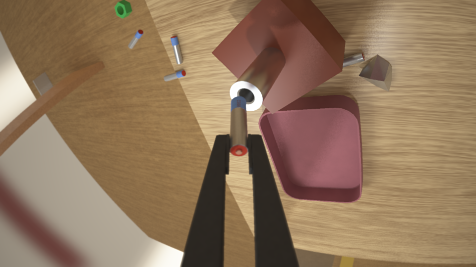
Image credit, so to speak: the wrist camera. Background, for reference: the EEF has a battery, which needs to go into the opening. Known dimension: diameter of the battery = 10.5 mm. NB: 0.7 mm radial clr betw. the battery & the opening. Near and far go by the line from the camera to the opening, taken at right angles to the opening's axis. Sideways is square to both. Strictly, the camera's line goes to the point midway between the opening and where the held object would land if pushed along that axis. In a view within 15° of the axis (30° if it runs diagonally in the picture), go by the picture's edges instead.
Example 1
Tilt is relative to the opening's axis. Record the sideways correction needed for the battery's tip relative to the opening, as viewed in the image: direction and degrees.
Right, 22°
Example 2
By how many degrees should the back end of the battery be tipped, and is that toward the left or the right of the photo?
22°, toward the left.
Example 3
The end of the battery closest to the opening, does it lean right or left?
It leans left.
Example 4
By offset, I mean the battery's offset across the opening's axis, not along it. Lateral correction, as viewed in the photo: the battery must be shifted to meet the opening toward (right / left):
Right
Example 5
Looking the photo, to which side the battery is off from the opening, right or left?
Left
